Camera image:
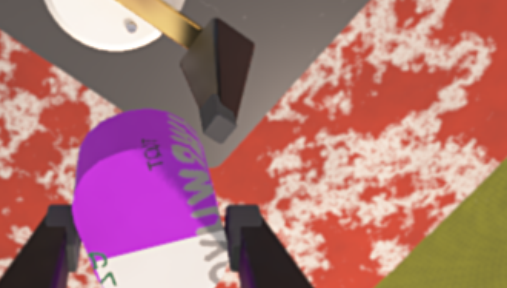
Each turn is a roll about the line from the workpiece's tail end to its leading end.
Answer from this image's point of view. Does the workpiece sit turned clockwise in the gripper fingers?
No
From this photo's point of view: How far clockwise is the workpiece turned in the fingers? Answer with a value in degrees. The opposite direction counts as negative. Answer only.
-15
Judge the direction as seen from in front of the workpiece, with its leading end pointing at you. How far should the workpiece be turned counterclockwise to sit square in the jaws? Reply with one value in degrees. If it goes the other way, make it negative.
15
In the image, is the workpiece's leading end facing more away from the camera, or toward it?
Away
